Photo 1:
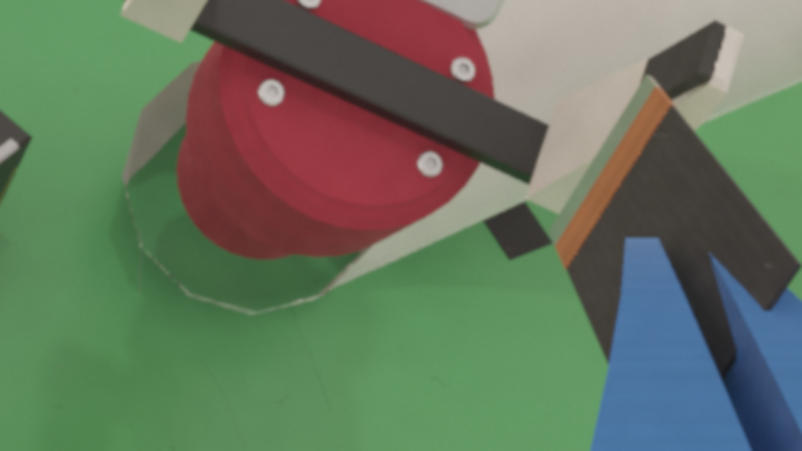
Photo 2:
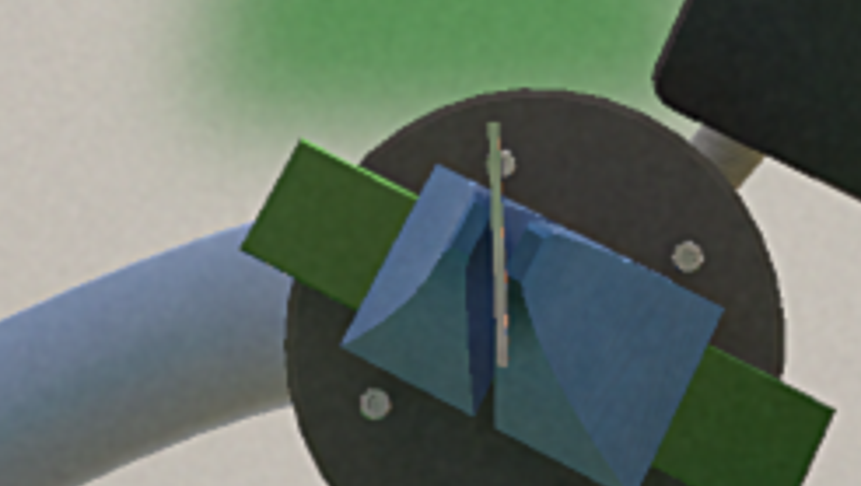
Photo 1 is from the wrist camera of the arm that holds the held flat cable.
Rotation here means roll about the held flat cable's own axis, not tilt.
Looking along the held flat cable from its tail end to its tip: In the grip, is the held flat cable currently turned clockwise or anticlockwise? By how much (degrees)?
29 degrees clockwise
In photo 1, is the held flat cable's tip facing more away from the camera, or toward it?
away
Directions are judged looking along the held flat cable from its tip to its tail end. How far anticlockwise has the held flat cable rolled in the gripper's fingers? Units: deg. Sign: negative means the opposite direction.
29
